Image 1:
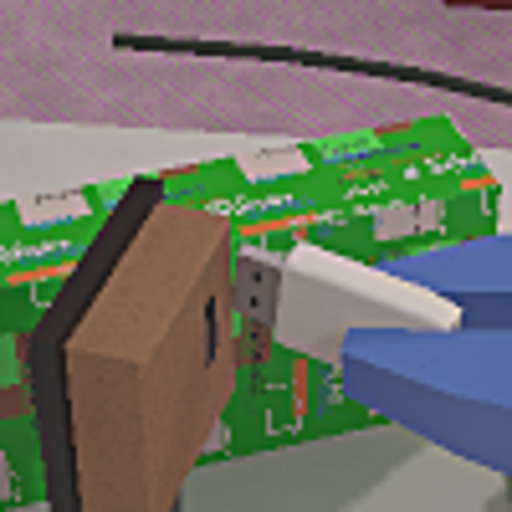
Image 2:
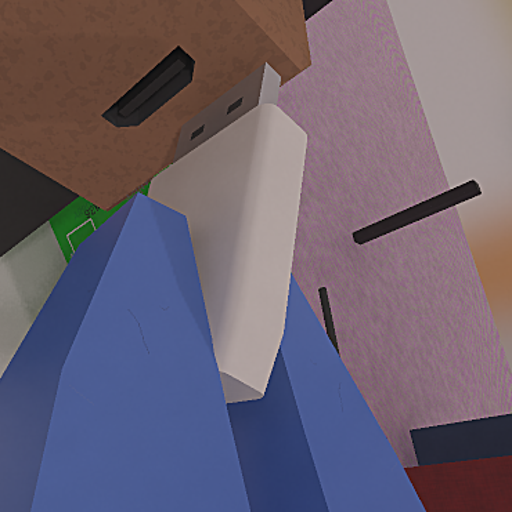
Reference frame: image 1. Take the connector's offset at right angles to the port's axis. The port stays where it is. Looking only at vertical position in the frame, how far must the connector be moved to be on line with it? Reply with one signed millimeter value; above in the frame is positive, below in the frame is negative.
-10 mm

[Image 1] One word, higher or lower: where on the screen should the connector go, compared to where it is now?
lower

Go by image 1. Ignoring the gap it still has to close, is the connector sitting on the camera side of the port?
No

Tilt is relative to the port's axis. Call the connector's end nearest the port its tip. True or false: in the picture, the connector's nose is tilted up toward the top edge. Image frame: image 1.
True
